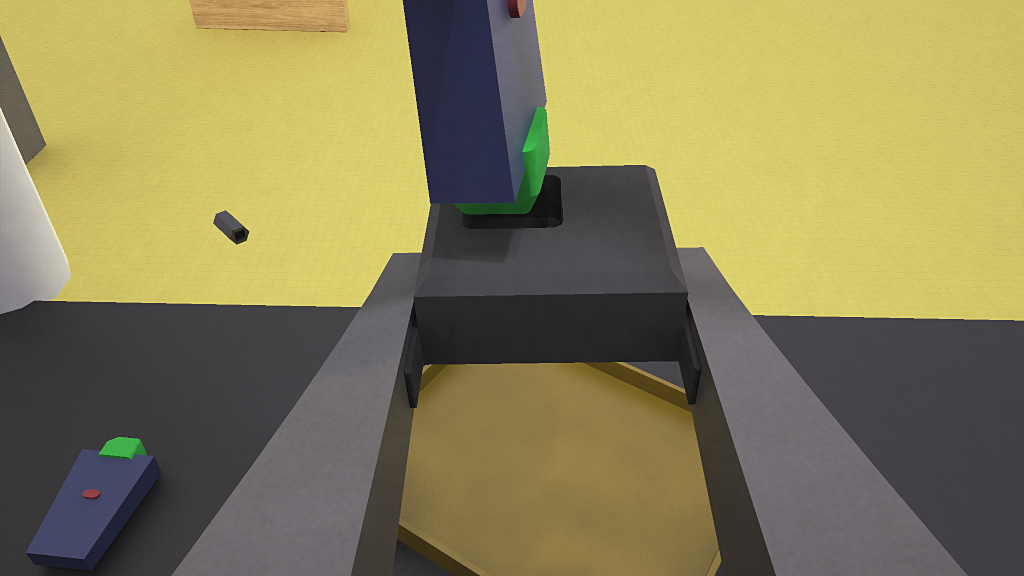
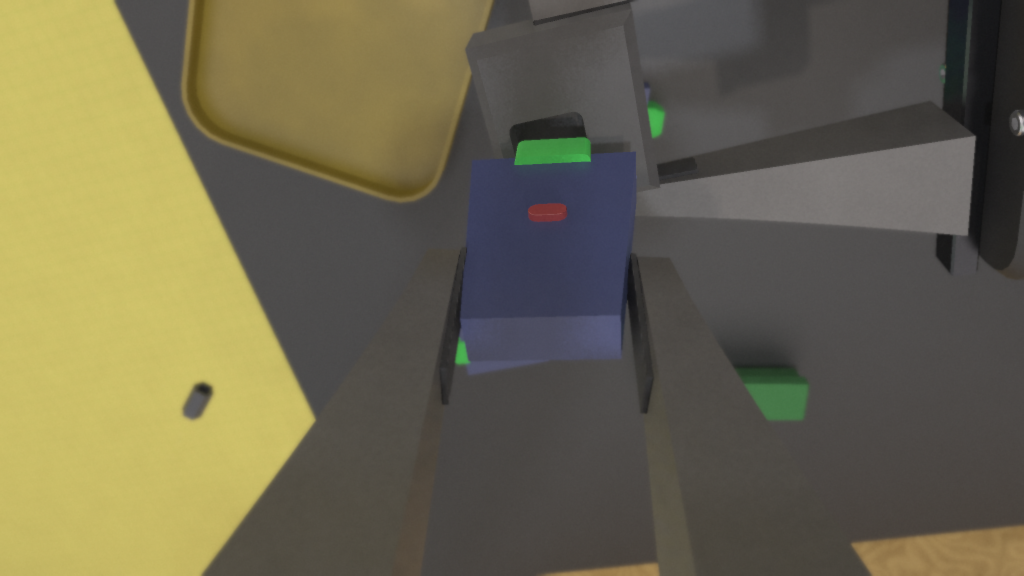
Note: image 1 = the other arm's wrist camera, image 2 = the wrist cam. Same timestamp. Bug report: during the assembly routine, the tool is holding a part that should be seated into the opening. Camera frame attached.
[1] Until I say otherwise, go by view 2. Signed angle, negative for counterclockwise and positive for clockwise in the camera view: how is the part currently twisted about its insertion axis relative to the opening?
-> 9°
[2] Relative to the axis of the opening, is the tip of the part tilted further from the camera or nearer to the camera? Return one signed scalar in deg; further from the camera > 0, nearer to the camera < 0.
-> -5
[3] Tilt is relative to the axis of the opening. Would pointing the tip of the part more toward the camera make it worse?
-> Yes
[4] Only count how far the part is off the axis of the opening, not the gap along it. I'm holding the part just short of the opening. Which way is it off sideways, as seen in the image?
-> Right.
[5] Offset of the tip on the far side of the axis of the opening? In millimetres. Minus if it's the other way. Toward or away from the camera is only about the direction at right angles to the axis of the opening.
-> +2
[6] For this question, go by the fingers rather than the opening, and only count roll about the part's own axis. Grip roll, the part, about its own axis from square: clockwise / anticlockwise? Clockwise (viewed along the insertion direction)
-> Anticlockwise
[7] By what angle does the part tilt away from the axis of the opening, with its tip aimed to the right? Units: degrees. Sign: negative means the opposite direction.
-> 0
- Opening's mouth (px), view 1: (513, 200)
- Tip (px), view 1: (501, 196)
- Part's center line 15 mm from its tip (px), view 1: (489, 109)
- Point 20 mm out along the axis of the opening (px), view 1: (508, 84)
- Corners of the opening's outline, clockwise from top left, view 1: (467, 176), (560, 174), (564, 227), (460, 229)
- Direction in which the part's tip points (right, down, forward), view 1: [0.11, 0.79, 0.60]
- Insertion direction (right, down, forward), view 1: [0.03, 0.77, 0.63]
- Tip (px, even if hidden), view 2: (556, 162)
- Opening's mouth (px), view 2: (552, 153)
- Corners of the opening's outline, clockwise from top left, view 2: (507, 126), (581, 110), (595, 179), (524, 193)
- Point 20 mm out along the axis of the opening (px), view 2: (548, 191)
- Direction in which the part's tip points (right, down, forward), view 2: [0.09, -0.60, 0.80]
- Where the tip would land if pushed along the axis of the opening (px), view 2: (556, 160)
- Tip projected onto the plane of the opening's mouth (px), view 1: (501, 202)
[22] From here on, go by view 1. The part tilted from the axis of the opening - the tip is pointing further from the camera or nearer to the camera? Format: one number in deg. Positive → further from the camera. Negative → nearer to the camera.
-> -2
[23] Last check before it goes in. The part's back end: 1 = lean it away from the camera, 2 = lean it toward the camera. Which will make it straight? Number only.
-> 2
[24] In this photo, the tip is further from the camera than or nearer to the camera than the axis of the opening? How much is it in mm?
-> Nearer, 1 mm
